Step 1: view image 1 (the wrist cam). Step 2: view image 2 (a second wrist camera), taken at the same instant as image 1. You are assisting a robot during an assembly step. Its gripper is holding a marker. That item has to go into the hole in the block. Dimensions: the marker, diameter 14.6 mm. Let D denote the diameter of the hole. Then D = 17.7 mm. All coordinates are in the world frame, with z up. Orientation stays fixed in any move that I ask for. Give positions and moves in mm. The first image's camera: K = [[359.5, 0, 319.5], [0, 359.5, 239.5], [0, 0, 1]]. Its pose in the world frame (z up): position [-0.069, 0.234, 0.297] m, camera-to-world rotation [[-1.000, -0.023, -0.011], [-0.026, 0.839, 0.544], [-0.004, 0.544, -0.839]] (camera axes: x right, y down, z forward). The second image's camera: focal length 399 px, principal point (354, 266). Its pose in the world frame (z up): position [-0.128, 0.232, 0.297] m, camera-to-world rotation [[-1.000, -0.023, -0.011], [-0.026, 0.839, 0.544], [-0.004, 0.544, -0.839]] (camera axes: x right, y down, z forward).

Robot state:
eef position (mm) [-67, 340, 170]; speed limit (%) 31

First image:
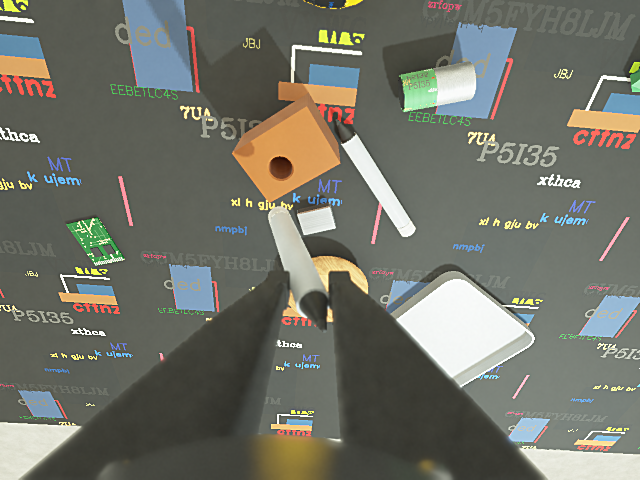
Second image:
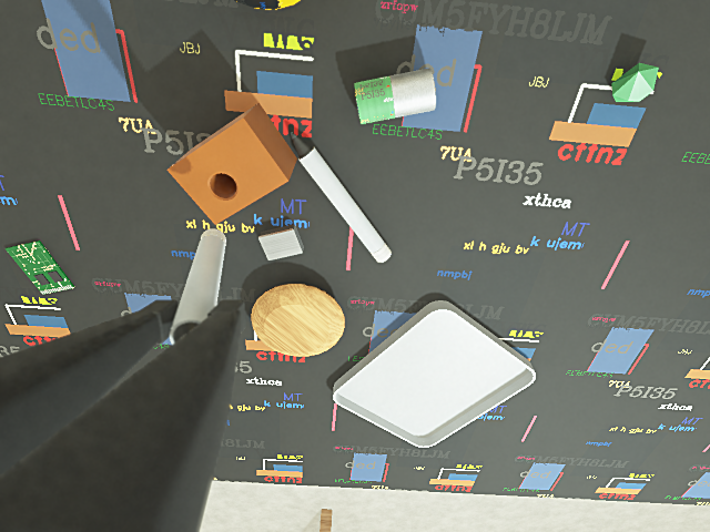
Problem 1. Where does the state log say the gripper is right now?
[-67, 340, 170]
